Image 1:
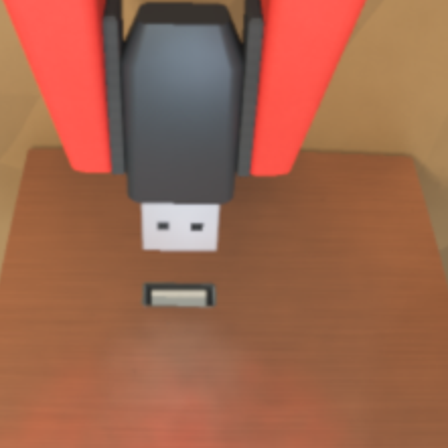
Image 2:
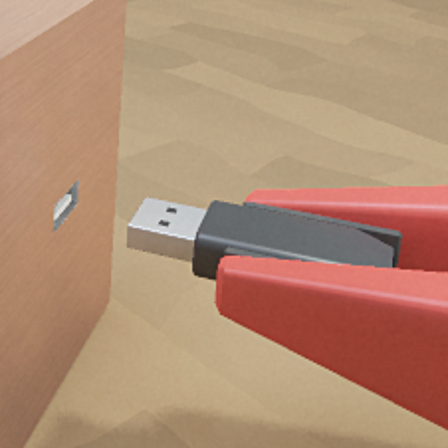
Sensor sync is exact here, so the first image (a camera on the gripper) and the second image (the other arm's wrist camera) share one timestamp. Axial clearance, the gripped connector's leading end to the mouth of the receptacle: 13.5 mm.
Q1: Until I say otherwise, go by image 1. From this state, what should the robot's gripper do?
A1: It's lined up and straight, so push it straight in.
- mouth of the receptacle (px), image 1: (179, 294)
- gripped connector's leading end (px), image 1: (179, 241)
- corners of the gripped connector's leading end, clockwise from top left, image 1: (143, 230), (216, 231), (216, 251), (142, 250)
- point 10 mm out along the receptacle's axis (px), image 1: (179, 256)
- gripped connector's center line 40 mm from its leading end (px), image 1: (183, 28)
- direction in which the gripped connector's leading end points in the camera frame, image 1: [0.00, 0.62, 0.78]
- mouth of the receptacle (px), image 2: (66, 205)
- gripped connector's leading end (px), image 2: (136, 221)
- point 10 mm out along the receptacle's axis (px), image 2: (117, 216)
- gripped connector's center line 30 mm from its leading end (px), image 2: (310, 259)
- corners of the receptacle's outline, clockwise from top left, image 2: (78, 179), (77, 203), (53, 232), (54, 207)
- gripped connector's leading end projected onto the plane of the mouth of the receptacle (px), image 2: (66, 206)
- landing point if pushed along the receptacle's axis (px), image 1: (179, 294)

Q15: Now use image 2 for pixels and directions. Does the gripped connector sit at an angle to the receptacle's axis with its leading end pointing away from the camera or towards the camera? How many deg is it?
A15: 0°
